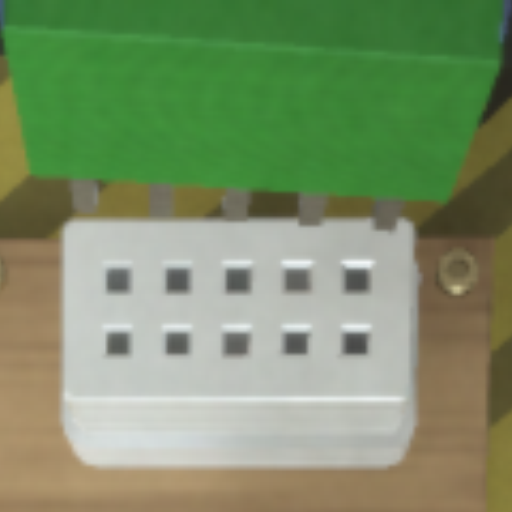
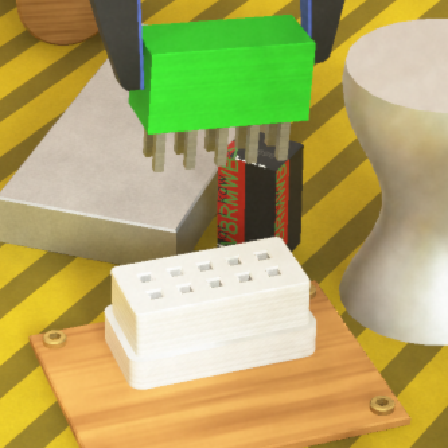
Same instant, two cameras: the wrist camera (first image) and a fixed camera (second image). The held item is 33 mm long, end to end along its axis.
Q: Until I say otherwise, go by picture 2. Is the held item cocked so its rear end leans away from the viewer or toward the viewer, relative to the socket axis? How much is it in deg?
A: away, 3 degrees
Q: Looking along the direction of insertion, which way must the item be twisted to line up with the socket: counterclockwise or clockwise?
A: counterclockwise
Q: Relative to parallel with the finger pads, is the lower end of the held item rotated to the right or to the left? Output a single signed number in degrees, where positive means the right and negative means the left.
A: -4
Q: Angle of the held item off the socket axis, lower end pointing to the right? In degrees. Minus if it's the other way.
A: -3
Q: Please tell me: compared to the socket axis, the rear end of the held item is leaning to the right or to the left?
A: right
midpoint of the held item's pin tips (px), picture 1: (237, 171)
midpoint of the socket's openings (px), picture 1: (236, 309)
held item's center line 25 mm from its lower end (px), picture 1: (251, 8)
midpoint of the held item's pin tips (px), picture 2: (215, 156)
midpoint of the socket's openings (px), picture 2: (210, 274)
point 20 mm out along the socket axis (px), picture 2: (210, 208)
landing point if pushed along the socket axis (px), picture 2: (214, 274)
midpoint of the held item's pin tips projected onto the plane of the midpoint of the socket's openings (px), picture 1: (243, 312)
